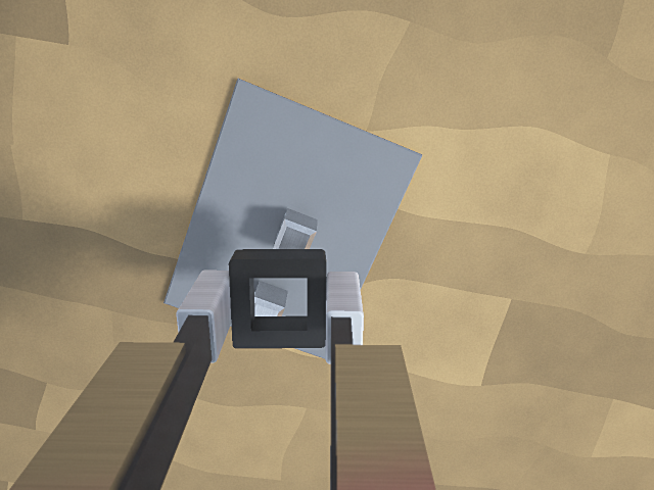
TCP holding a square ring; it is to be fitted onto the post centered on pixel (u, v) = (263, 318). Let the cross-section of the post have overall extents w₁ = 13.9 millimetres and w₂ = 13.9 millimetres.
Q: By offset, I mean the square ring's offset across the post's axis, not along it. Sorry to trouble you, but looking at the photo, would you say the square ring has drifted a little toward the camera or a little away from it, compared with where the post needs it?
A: toward
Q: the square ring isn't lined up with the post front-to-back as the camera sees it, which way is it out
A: forward, toward the camera
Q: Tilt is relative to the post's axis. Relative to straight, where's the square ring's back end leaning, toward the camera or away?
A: It's leaning toward the camera.
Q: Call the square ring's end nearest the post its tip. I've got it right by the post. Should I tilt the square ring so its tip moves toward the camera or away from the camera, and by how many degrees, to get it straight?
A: Tip toward the camera, 4°
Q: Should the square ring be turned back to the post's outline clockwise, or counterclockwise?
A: clockwise
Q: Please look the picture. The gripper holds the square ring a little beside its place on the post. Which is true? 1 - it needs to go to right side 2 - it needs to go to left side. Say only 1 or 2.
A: 2
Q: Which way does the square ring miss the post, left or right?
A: right
